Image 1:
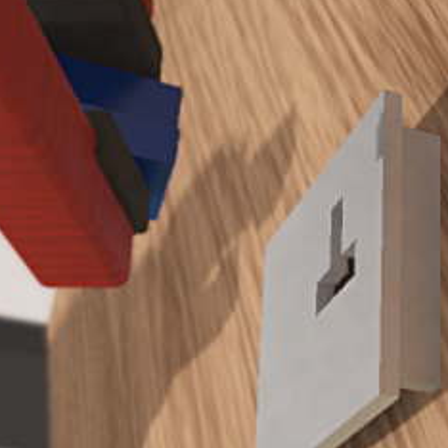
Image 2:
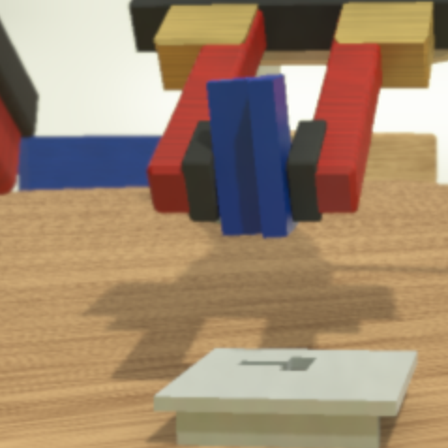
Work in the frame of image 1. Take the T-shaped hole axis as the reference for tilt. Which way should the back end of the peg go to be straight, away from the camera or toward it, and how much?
Toward the camera, 6 degrees.

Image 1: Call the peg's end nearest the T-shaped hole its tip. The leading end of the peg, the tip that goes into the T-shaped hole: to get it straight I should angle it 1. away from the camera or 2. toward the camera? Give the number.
1

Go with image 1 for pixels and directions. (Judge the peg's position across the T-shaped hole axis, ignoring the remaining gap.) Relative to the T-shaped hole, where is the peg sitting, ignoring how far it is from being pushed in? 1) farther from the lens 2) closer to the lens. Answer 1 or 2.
2

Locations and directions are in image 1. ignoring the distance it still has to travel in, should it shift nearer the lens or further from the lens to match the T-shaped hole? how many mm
further from the lens, 5.1 mm

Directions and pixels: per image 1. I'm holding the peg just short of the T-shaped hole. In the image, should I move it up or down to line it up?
down
